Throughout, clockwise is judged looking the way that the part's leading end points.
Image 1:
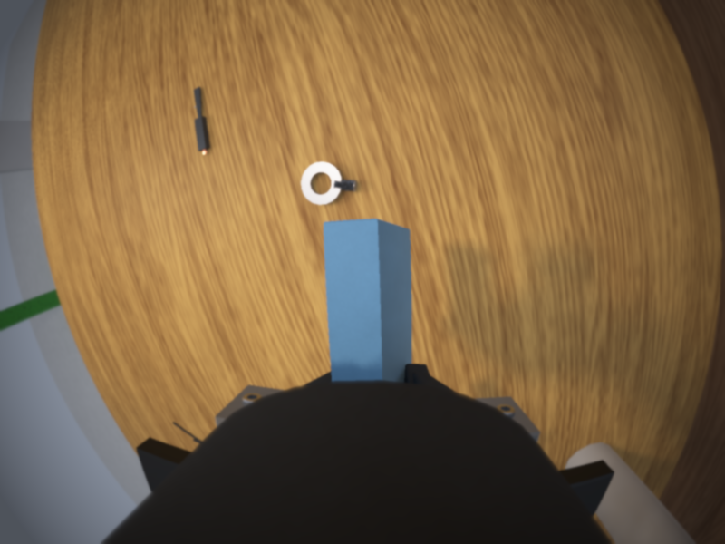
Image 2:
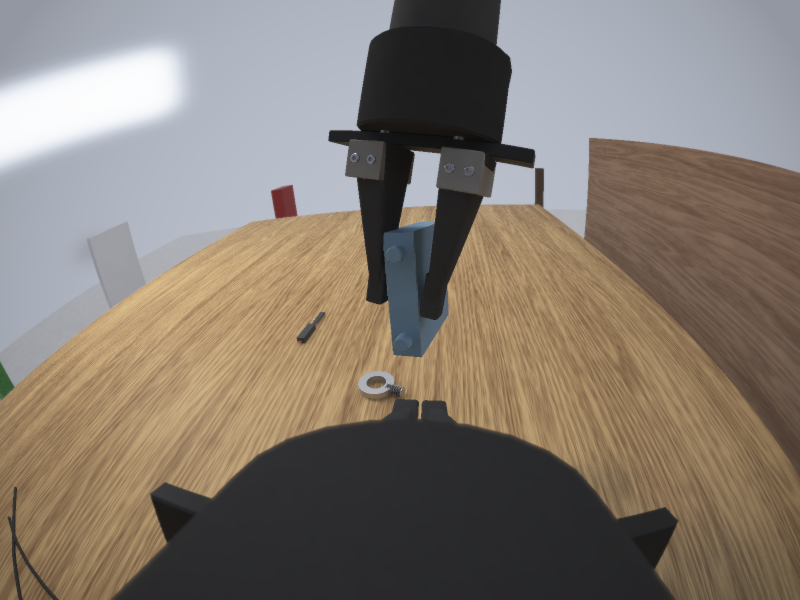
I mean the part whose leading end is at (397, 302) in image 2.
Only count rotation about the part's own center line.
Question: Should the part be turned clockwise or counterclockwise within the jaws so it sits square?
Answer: Counterclockwise

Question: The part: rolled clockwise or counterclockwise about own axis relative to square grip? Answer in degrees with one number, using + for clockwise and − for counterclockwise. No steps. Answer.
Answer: 12
